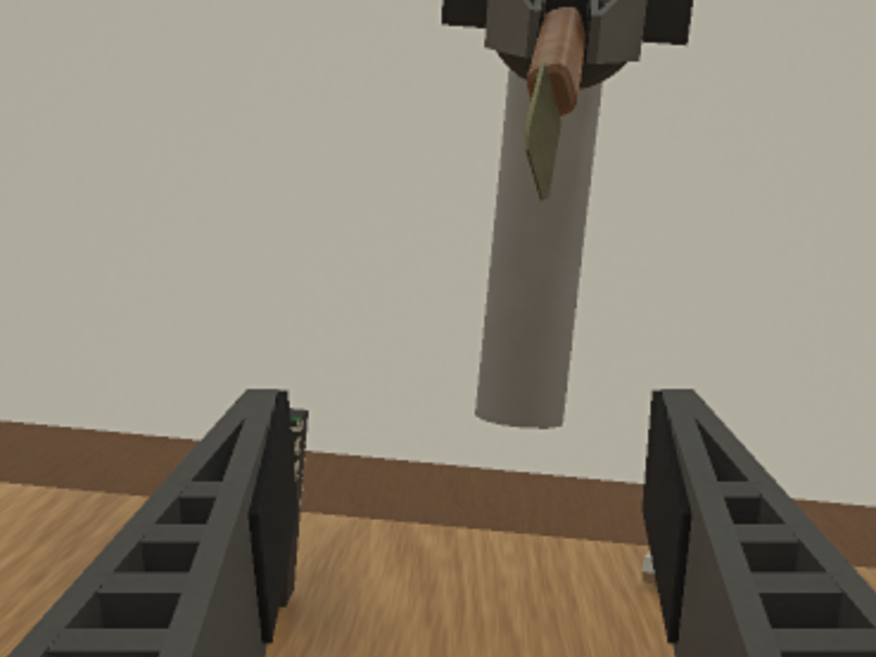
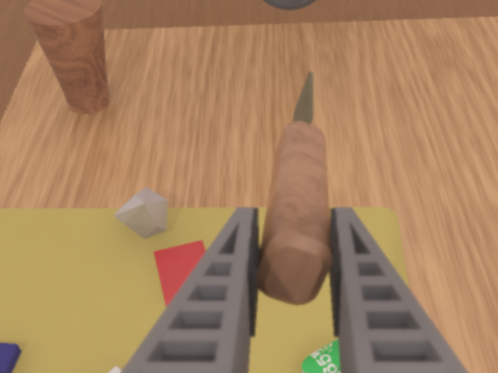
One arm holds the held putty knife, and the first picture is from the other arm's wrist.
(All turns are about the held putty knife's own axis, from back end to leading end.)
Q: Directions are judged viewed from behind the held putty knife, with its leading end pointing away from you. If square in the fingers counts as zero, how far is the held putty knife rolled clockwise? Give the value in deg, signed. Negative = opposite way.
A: 20.5

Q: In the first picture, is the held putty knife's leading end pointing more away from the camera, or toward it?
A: toward
